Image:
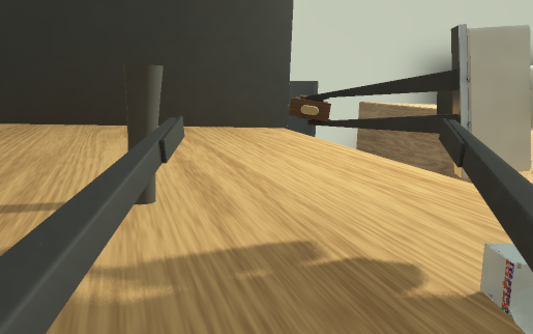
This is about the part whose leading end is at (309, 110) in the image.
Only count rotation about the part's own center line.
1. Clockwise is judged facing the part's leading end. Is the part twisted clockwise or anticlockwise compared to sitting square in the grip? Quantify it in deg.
12 degrees clockwise

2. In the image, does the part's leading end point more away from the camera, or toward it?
toward

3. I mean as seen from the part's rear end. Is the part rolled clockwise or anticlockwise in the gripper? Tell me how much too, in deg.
12 degrees anticlockwise

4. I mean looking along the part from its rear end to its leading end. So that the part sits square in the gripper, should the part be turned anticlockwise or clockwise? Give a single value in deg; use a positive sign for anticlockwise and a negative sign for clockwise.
-12
